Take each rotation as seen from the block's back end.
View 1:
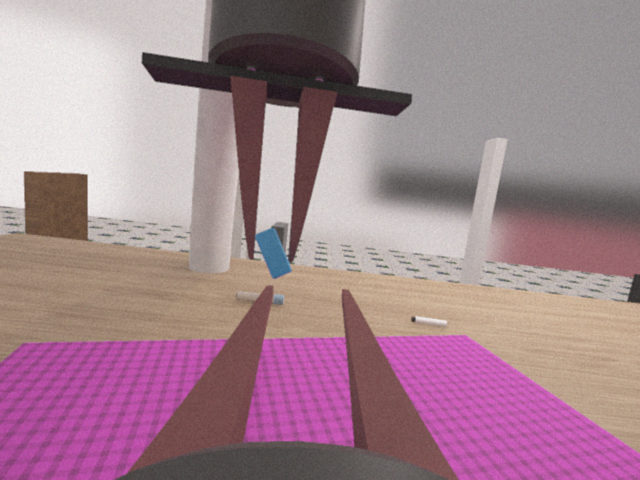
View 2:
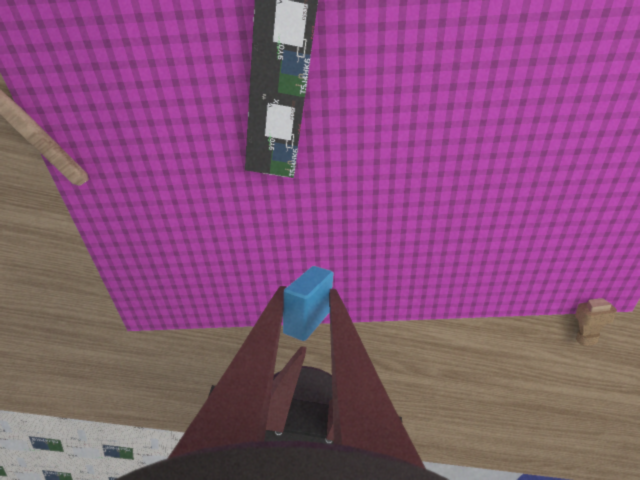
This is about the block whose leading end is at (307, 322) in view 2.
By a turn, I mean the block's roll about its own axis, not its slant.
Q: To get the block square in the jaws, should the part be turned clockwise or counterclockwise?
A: Counterclockwise

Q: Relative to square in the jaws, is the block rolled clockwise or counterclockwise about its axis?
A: Clockwise
